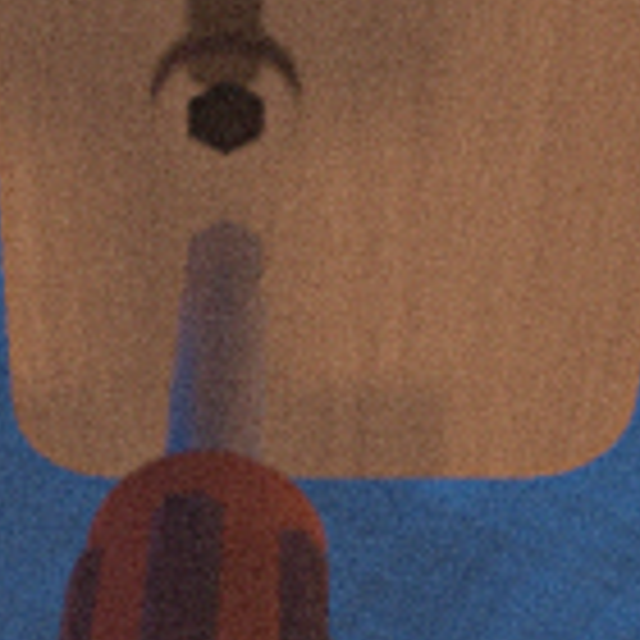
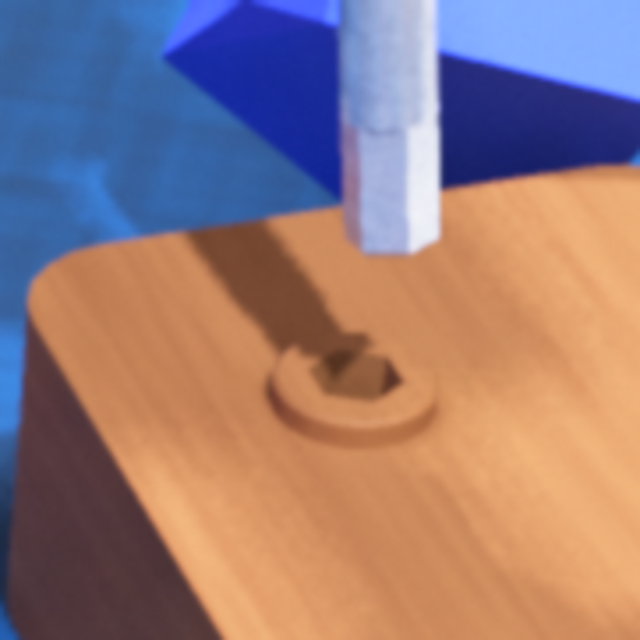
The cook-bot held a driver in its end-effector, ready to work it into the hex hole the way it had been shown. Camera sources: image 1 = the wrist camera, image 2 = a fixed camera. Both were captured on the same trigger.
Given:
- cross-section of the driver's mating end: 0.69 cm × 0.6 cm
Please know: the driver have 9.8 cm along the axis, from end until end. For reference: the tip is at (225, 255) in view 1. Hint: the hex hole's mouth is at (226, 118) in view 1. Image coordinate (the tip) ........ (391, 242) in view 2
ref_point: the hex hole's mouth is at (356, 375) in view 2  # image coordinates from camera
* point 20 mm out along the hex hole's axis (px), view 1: (229, 262)
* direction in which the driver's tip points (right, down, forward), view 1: [0.04, -0.60, 0.80]
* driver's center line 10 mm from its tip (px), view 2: (389, 113)
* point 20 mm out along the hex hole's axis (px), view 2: (383, 148)
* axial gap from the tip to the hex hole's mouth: 1.41 cm
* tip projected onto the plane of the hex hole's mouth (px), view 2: (371, 401)
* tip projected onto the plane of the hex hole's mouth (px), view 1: (223, 155)
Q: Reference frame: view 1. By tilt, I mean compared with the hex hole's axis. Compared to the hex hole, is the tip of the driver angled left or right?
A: Right.
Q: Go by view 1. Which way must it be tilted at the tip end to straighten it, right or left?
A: left
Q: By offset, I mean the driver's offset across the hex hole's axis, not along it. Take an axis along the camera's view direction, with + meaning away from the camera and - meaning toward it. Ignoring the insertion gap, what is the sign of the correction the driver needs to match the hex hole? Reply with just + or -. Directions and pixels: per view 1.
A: -
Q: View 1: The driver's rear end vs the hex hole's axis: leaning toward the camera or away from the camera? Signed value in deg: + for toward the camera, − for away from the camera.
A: 13.1
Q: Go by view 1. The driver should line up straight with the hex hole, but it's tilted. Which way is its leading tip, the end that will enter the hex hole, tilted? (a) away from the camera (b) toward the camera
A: a
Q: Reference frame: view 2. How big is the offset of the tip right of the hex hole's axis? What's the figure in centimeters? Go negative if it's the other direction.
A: 0.14
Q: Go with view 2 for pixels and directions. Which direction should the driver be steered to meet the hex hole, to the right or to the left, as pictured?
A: It should be steered to the left.
